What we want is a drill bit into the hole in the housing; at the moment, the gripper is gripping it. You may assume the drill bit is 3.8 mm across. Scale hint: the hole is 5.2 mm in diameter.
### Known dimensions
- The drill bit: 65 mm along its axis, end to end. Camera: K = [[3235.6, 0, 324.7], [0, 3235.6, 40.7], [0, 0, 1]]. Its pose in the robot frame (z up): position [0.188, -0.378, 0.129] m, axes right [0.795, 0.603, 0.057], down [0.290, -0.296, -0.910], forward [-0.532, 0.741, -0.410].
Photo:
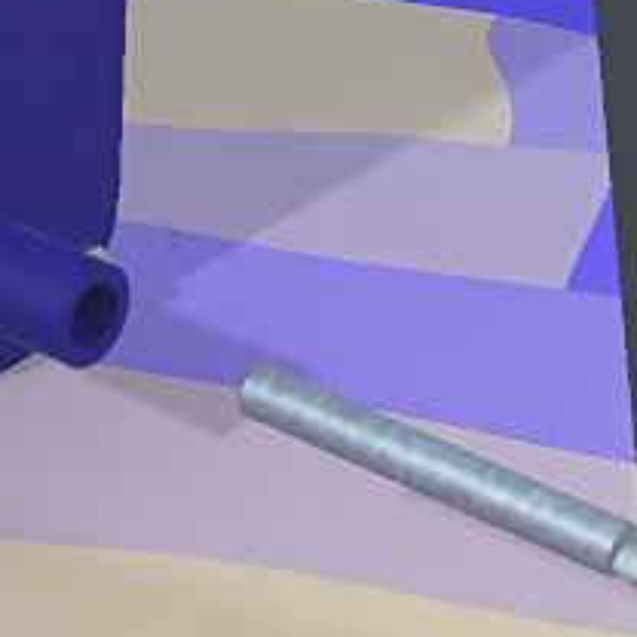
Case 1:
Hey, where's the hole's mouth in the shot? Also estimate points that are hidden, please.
[94, 316]
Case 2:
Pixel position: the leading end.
[250, 387]
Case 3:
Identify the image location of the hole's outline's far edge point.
[113, 324]
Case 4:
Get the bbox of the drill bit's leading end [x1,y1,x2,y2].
[234, 361, 266, 413]
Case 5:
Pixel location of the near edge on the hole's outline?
[75, 308]
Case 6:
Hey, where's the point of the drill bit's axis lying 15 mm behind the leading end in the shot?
[438, 469]
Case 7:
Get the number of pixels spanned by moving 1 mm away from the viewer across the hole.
8.0
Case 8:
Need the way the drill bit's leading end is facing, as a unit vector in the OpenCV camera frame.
[-0.83, -0.31, 0.46]
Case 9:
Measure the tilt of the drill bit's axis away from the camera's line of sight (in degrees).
64
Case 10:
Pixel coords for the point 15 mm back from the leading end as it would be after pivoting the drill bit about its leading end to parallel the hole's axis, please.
[430, 467]
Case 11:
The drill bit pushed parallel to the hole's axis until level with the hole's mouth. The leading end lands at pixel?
[88, 315]
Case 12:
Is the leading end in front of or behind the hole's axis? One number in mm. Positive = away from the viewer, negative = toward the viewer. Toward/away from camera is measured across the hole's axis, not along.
-1
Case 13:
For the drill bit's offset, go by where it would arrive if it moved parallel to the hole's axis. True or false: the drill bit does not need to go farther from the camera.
False
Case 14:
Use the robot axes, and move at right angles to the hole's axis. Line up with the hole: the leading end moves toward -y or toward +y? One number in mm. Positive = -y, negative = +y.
-1
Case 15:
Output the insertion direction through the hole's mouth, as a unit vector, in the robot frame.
[-1.00, 0.00, 0.00]
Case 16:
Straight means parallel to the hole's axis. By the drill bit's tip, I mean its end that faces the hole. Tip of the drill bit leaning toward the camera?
Yes
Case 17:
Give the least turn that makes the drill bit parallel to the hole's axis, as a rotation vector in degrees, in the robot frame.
[0, -3, -4]
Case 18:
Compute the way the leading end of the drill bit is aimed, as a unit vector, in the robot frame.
[-1.00, -0.07, 0.05]
